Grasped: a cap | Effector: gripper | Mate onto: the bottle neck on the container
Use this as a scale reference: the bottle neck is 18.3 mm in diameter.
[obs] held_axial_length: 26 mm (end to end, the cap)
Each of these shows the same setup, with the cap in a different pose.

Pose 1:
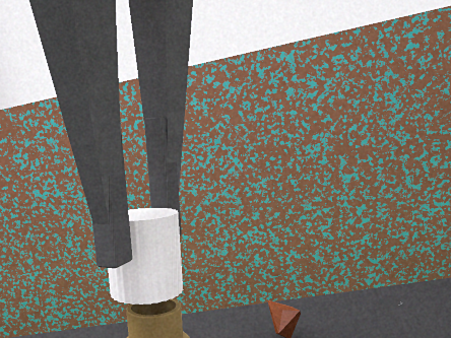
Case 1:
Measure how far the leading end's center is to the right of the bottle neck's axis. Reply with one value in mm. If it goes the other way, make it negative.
-1.8
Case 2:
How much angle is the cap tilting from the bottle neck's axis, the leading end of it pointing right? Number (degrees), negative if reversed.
0
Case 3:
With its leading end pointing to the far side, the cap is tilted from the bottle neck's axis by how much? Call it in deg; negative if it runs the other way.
0
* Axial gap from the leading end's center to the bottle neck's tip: 5.8 mm

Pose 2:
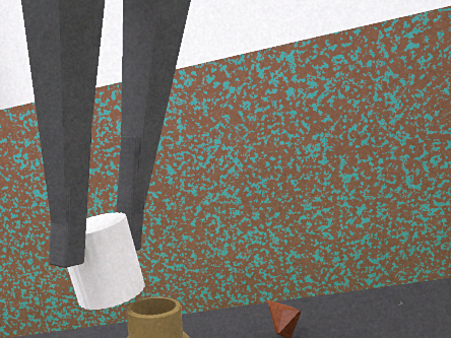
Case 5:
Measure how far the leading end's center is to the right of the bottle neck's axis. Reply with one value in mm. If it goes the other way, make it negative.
-13.6
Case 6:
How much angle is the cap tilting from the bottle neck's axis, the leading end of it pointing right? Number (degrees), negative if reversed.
+10
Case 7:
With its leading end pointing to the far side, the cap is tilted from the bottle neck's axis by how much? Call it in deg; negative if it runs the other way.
+3
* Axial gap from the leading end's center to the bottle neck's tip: 2.9 mm

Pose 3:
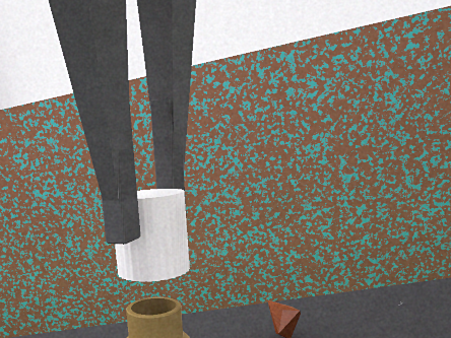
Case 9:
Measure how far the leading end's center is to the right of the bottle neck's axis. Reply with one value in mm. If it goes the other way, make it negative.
+1.1
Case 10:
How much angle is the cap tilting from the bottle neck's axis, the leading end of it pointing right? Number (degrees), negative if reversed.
0
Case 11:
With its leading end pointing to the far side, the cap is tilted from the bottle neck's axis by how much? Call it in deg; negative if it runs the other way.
0
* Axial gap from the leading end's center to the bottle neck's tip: 11.8 mm

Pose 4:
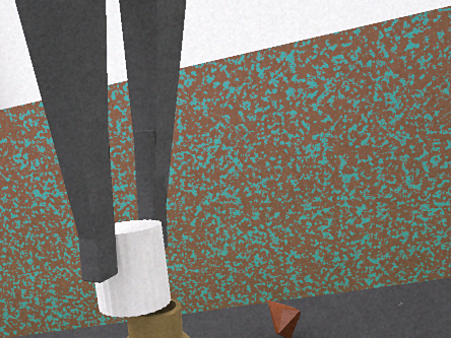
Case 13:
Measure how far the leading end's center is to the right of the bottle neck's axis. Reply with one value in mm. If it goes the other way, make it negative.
-6.0
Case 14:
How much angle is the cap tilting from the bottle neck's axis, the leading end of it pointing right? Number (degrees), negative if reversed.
+3
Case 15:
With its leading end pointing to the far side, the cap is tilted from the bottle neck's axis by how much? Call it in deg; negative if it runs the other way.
-2
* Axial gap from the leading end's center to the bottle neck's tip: 2.0 mm

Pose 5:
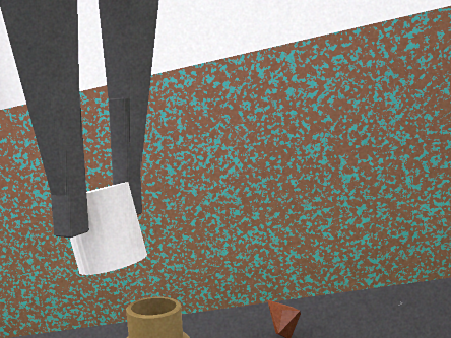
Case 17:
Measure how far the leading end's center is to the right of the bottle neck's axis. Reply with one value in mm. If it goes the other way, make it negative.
-12.1
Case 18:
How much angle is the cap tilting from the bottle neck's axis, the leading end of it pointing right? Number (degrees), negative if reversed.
+10
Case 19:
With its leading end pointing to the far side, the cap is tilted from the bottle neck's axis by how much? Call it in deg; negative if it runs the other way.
-4
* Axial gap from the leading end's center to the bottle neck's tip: 13.8 mm

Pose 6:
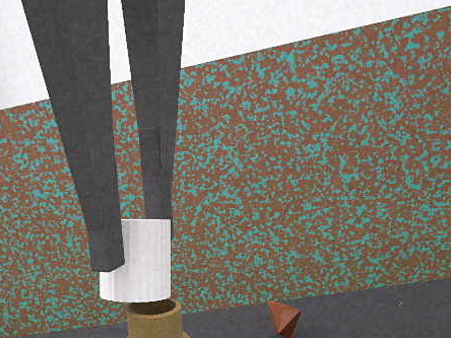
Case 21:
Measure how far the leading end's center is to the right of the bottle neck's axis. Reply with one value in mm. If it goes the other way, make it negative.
-5.7
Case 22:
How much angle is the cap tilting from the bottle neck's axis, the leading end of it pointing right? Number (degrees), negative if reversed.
-5
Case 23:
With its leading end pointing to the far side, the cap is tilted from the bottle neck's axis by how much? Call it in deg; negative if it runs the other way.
-9
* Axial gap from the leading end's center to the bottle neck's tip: 3.1 mm

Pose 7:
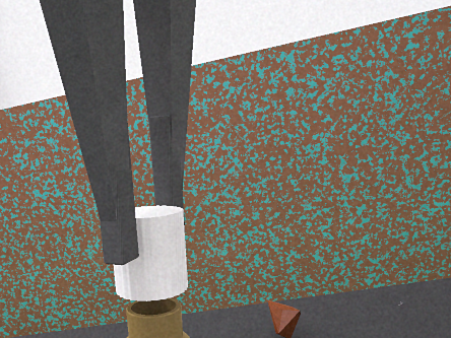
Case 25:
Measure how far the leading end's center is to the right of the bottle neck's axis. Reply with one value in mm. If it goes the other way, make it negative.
0.0
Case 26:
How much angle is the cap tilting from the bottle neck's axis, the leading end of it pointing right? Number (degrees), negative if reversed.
0
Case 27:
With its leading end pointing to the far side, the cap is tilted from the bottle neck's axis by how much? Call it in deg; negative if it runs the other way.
0
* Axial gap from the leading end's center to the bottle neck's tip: 6.3 mm

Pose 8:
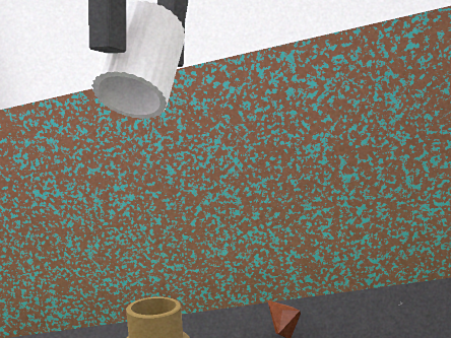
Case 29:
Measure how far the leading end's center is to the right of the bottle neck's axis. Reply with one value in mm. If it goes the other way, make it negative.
-2.2
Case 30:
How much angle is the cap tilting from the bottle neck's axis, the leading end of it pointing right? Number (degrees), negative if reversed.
-19
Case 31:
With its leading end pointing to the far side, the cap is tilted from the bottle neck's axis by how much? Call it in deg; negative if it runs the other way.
-28
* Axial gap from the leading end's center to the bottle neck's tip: 67.5 mm
